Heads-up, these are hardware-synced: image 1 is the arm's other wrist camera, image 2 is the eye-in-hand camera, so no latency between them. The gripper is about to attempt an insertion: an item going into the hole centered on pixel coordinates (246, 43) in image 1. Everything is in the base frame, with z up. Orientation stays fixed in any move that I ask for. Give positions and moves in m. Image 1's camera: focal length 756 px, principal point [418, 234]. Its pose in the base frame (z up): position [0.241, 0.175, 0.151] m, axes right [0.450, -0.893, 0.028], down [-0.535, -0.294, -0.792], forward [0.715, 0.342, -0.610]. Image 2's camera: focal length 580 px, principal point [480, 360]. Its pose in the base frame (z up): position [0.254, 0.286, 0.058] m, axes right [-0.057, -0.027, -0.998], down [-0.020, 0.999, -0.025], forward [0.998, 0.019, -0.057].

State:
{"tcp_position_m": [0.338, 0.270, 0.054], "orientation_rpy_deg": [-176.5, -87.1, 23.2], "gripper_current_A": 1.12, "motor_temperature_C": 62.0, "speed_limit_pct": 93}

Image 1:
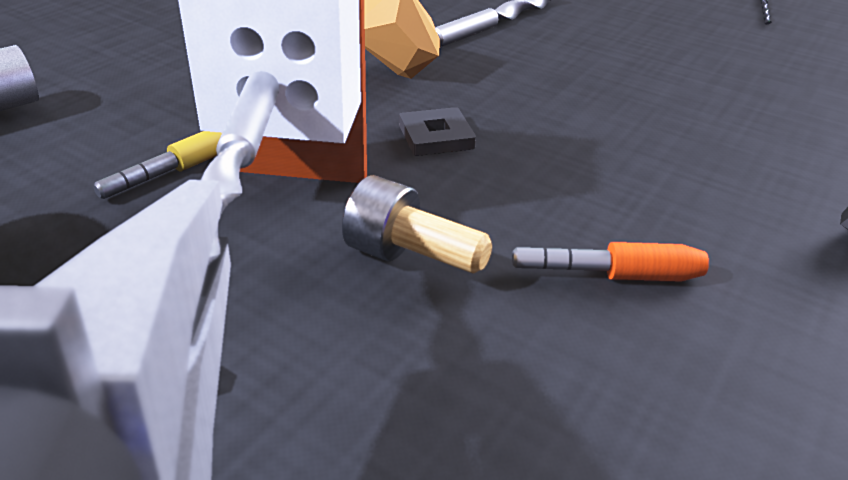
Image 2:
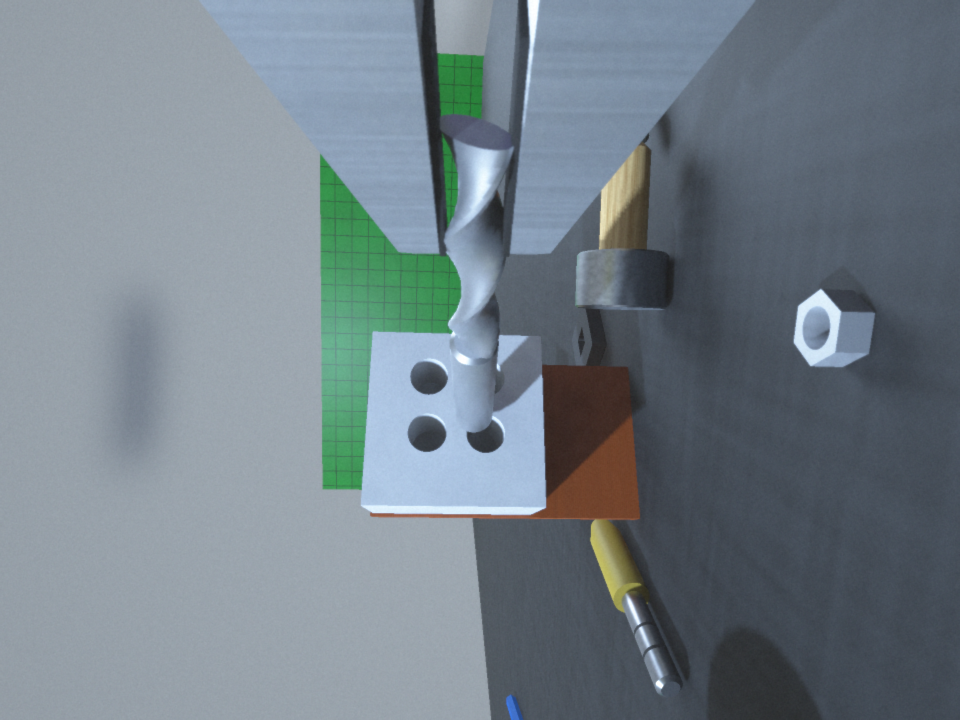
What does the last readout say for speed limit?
93%

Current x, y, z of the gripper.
[0.338, 0.270, 0.054]
